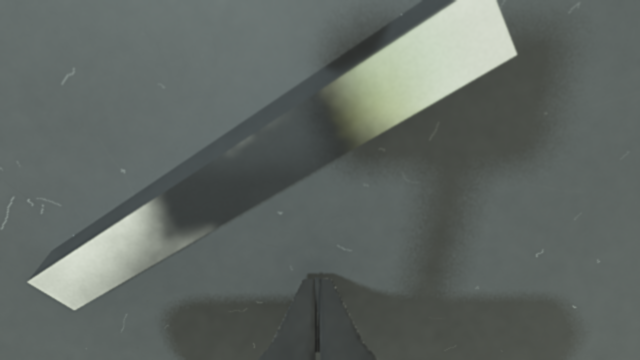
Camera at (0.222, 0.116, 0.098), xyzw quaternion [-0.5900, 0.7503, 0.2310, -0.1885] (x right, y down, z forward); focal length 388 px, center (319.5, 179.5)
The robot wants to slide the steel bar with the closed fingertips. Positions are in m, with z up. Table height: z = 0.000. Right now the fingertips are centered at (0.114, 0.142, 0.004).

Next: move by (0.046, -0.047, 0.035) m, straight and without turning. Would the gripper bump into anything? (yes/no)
no
